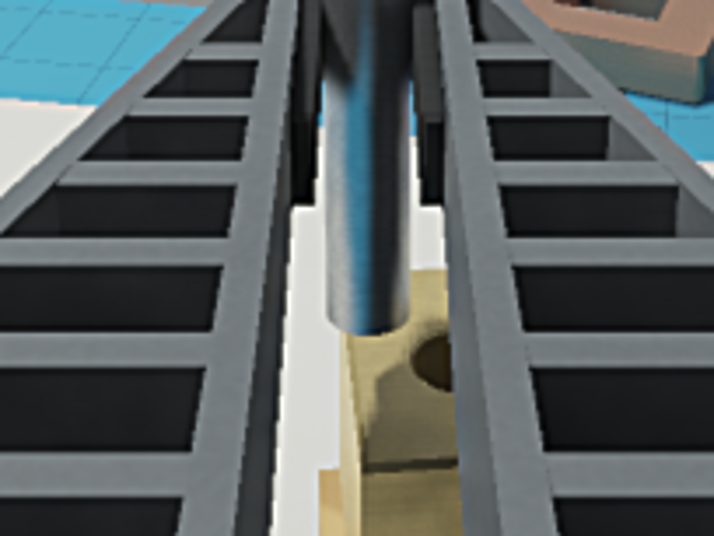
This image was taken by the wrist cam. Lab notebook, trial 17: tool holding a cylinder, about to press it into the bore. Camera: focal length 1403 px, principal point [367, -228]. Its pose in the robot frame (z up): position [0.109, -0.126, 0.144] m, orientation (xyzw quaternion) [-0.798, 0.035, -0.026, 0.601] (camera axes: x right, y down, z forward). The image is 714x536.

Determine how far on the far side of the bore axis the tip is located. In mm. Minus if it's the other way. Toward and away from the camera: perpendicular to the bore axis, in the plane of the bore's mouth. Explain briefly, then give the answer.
Tip at [368, 310], bore at [457, 359]
Gap along the axis ≈ 9.3 mm
Pushed straight in, it lands at [368, 394]
Its miss has a component of 37.9 px to the near side
Scale that way ≈ 7.19 px/mm
Offset = 37.9 / 7.19 = 5.3 mm
So: -5.3
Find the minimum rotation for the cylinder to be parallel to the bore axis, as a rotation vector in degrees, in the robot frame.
[4, 0, 0]
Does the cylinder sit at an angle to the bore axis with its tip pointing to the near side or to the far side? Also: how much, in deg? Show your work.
If it were straight, the cylinder would be seen about 53° from end-on
It's seen about 57° from end-on
Its back end leans 57 - 53 = 4° to the far side, so its tip points to the near side
So: near side, 4°
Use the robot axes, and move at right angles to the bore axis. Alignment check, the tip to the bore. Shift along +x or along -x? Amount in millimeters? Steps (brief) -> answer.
Move right ≈ 8.5 mm, along [0.99, -0.13, 0.00]
Move to the far side ≈ 5.3 mm, along [0.13, 0.99, 0.00]
x: 8.5 × 0.99 + 5.3 × 0.13 = 9.1 mm
So: +x, 9.1 mm
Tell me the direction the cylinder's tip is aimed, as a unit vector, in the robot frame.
[0.00, -0.07, -1.00]
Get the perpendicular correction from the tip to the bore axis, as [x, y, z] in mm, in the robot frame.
[9.1, 4.2, 0.0]
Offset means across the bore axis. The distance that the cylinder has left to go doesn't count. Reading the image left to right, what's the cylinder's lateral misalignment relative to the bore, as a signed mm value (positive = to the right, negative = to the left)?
-8.5 mm
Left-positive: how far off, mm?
8.5 mm
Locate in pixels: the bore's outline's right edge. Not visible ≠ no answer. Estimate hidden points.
[502, 360]
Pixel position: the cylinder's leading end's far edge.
[370, 286]
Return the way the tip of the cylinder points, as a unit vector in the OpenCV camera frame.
[0.00, 0.98, 0.21]
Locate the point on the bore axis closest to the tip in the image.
[459, 277]
